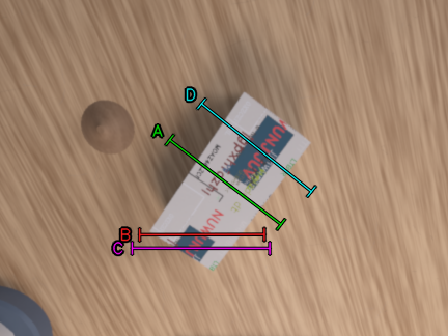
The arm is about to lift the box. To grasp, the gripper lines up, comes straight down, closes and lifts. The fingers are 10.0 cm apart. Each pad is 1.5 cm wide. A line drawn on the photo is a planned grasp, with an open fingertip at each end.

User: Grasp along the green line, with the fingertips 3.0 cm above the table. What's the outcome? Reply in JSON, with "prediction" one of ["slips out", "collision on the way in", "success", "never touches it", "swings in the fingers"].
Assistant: {"prediction": "success"}
